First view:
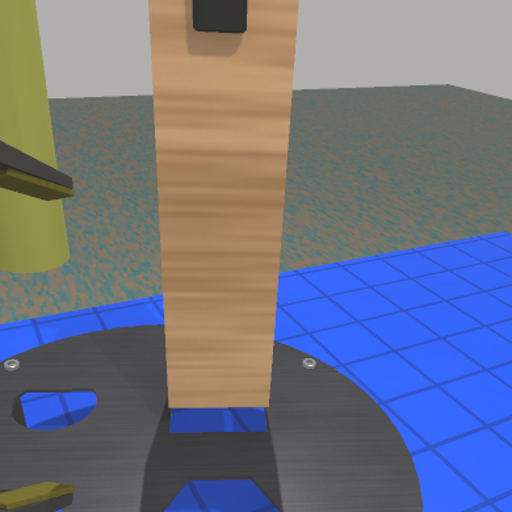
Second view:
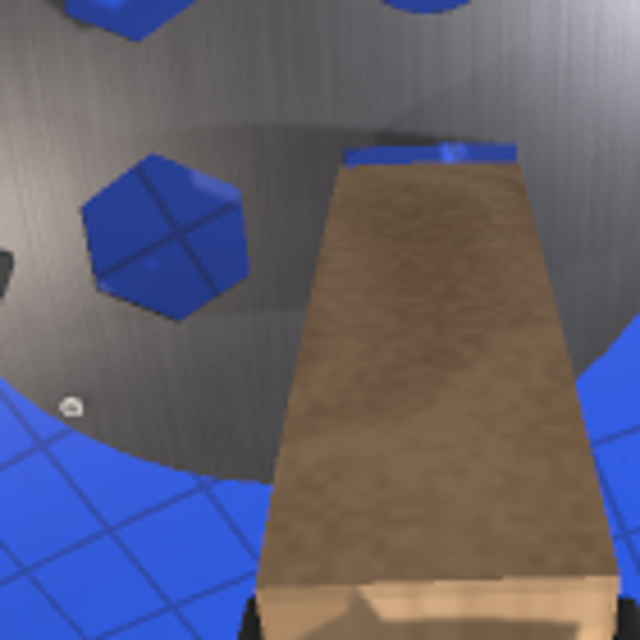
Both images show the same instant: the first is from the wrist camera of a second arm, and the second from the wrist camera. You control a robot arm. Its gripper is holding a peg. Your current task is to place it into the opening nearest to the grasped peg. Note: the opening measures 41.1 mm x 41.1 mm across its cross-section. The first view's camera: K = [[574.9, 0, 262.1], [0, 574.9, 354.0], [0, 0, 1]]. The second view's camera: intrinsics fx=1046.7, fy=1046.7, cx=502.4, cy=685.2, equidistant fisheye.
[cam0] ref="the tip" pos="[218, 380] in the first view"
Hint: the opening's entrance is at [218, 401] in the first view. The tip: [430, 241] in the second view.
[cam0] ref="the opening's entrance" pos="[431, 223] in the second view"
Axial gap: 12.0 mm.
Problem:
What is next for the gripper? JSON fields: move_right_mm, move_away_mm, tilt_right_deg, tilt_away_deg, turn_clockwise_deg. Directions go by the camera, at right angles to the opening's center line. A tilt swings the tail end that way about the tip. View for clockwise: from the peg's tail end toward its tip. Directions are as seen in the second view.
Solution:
{"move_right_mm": 0.2, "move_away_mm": -0.1, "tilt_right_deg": 0, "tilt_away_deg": 0, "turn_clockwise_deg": 0}
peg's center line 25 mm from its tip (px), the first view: [218, 331]
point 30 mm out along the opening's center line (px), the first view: [218, 345]
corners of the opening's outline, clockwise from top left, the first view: [173, 374], [260, 374], [267, 431], [169, 432]
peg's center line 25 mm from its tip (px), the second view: [431, 283]
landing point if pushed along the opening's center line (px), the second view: [430, 223]
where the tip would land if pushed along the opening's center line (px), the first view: [218, 401]
